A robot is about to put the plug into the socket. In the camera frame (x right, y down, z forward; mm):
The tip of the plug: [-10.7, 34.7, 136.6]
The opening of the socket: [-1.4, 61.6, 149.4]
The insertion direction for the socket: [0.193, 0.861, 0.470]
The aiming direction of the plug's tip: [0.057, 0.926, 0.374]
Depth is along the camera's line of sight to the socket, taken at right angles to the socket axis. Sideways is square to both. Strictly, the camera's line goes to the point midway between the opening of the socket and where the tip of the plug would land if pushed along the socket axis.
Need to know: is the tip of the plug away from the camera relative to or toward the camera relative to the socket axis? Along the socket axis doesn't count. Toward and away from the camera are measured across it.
away

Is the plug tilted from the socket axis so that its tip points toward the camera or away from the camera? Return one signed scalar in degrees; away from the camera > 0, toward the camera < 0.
-4

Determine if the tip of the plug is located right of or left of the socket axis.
left

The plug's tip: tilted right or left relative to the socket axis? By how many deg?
9° left
